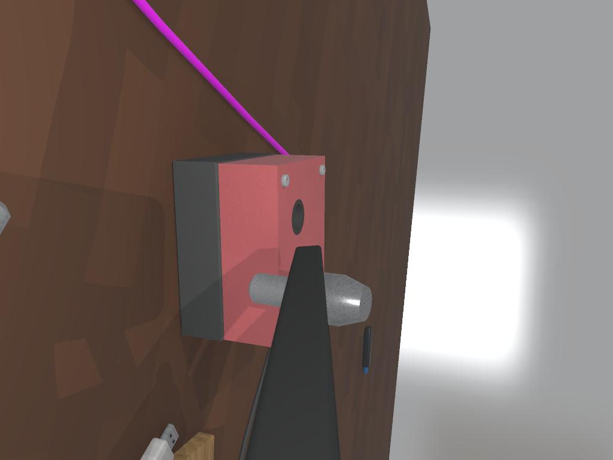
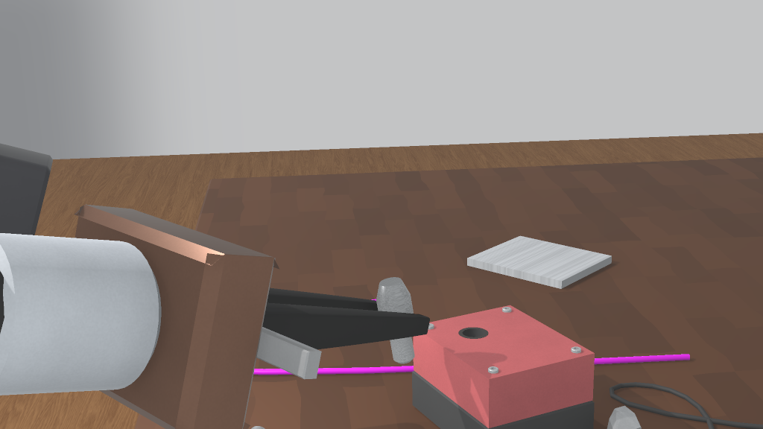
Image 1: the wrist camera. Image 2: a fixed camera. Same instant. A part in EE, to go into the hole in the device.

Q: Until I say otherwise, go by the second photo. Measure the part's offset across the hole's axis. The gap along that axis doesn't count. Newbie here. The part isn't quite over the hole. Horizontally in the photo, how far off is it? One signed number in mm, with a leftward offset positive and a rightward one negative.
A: +30 mm
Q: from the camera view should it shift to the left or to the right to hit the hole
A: to the right
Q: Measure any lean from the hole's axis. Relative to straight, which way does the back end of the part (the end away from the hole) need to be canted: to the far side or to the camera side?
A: Far side
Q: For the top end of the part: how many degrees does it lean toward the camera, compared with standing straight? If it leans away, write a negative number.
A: +3°
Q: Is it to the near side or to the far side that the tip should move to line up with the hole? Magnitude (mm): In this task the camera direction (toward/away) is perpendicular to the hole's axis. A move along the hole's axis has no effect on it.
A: far side, 33 mm
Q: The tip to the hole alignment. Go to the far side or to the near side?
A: far side
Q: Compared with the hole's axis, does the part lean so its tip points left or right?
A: right
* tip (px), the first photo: (254, 287)
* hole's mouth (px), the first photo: (298, 217)
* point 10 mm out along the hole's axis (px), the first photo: (323, 218)
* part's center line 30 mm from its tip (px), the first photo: (346, 301)
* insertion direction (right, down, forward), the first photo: [-0.94, -0.07, 0.32]
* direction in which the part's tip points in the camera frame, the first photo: [-0.88, -0.07, 0.47]
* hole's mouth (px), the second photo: (473, 333)
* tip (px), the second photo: (404, 360)
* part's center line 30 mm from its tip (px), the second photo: (392, 294)
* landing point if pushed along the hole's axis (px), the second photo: (404, 363)
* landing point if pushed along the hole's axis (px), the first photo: (249, 286)
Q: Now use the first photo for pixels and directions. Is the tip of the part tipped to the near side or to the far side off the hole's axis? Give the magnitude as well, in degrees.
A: far side, 9°
